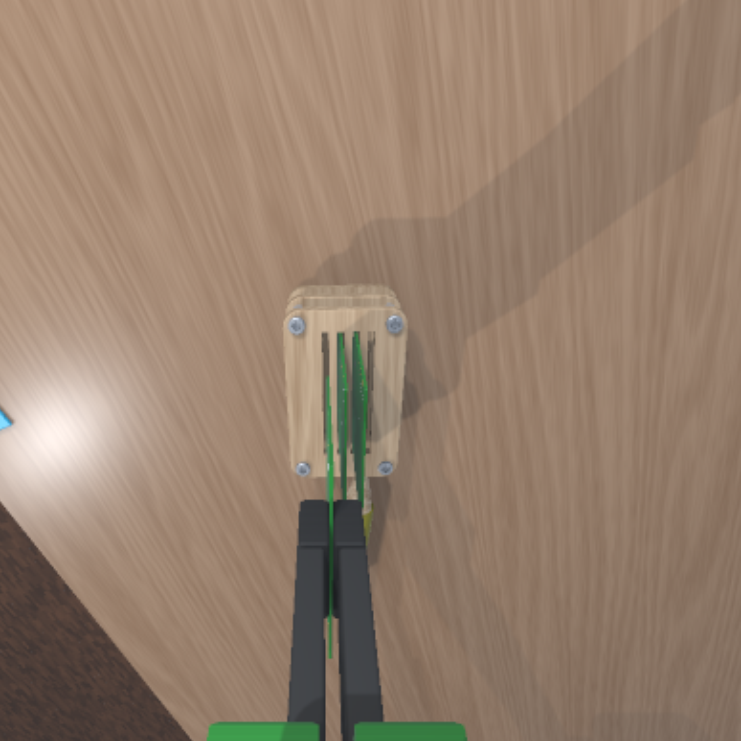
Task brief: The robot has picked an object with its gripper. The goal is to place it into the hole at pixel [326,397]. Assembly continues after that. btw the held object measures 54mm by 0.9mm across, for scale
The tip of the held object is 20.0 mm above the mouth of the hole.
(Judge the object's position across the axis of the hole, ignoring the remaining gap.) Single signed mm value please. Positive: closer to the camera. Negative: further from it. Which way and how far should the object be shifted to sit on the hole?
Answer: 11

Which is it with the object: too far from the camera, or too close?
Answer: Too far from the camera, 11 mm.

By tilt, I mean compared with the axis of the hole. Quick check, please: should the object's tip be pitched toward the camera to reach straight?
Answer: Yes

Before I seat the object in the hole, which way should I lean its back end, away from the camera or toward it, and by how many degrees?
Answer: Away from the camera, by 10 degrees.
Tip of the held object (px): (327, 443)
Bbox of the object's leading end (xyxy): [326, 379, 329, 501]
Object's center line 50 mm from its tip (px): (329, 501)
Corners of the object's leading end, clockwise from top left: (326, 379), (329, 379), (328, 501), (326, 501)
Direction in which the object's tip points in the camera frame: [0.00, -0.39, 0.92]
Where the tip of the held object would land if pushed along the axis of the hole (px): (327, 420)
